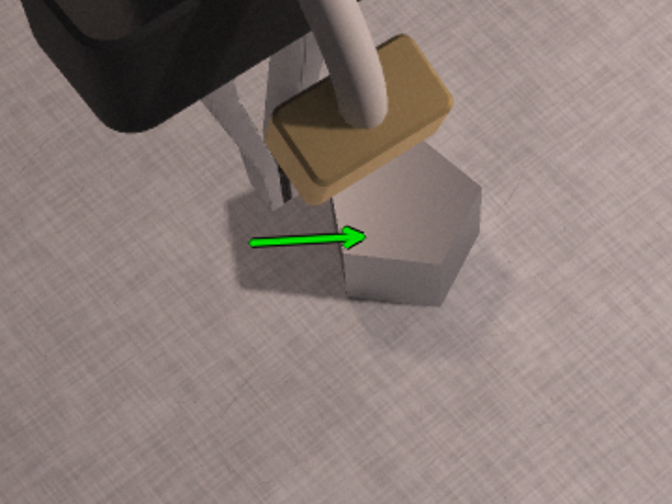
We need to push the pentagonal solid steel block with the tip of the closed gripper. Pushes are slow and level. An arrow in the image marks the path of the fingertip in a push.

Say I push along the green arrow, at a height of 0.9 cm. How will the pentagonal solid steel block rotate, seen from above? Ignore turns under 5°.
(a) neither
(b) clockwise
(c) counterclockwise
a
